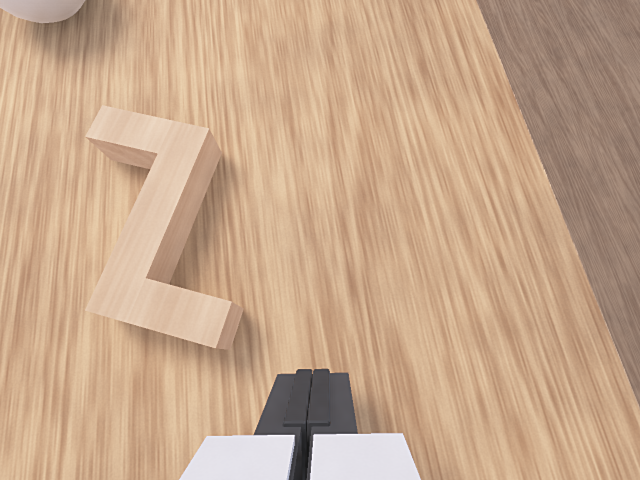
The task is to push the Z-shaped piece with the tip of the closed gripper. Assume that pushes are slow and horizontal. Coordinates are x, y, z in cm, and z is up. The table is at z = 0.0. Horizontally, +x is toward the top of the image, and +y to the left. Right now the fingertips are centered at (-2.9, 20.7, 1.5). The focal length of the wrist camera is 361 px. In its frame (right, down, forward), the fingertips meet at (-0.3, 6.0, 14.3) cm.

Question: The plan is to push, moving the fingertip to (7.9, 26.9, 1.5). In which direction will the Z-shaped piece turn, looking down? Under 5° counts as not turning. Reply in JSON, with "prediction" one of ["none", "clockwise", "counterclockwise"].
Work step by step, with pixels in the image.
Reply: The push goes from (313, 392) to (188, 155).
In the image, it goes mostly up.
The center of mass is at (162, 220). Projected to the push's height, it's at (158, 217).
The push's line passes right of the center of mass.
Pushing up, right of the center of mass, turns it counterclockwise.
Answer: {"prediction": "counterclockwise"}
